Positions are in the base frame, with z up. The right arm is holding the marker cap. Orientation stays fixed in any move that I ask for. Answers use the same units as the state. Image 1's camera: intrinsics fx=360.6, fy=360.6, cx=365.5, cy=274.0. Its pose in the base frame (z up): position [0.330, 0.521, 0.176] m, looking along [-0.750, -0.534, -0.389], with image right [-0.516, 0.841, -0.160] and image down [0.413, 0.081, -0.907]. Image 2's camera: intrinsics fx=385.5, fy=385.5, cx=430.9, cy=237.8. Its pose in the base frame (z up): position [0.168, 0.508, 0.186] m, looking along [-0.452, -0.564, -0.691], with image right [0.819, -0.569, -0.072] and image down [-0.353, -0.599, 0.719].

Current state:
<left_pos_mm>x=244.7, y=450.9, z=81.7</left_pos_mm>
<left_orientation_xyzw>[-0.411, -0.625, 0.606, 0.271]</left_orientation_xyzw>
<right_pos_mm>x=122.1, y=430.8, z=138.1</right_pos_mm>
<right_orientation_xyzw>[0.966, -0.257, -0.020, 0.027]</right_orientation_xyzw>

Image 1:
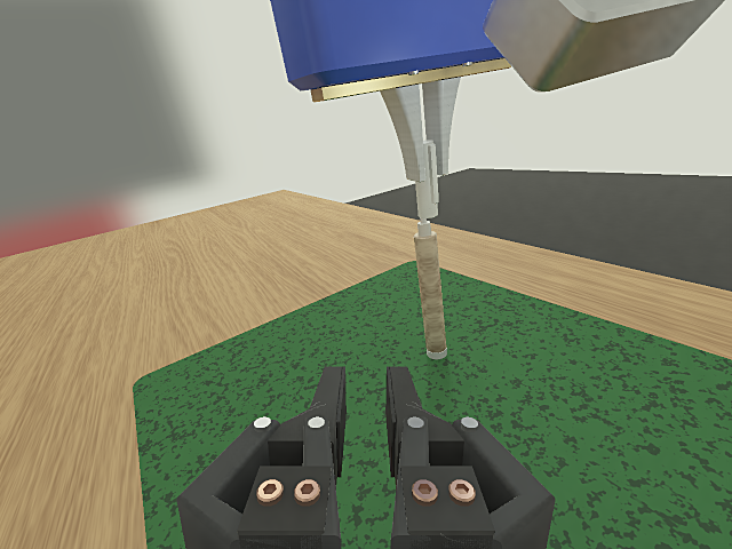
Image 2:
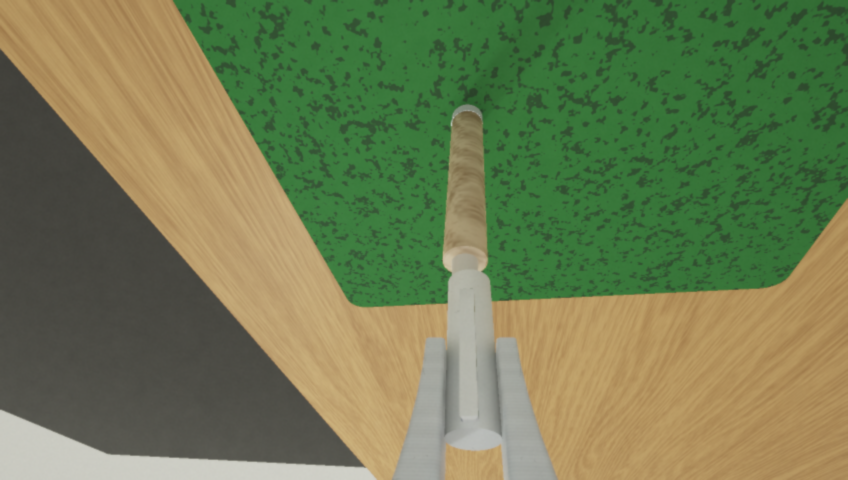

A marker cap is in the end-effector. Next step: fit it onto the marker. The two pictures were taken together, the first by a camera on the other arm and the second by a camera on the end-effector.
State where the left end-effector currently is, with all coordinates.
x=244.7, y=450.9, z=81.7
